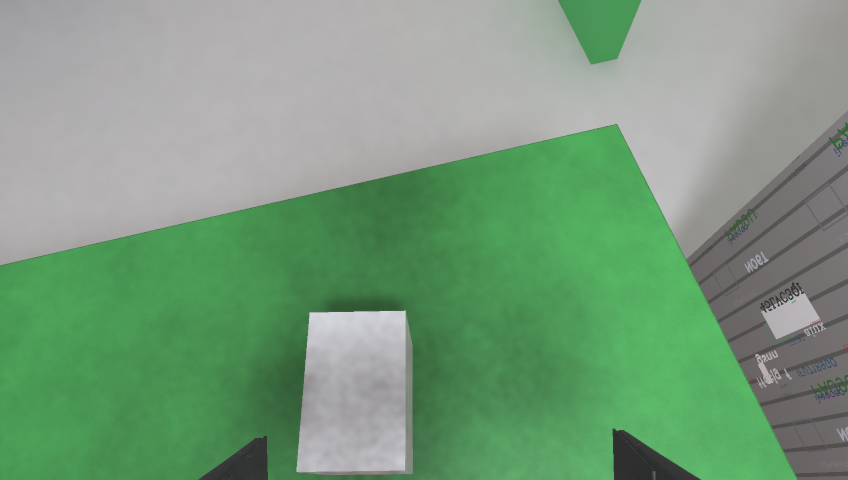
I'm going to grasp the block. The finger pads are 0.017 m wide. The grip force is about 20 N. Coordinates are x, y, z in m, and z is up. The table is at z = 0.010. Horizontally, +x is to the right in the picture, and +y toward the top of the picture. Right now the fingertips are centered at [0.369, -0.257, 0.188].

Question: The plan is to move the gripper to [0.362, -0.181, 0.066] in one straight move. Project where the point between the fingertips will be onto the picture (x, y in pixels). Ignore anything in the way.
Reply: [426, 324]

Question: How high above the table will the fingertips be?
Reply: 0.056 m

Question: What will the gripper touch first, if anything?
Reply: The block
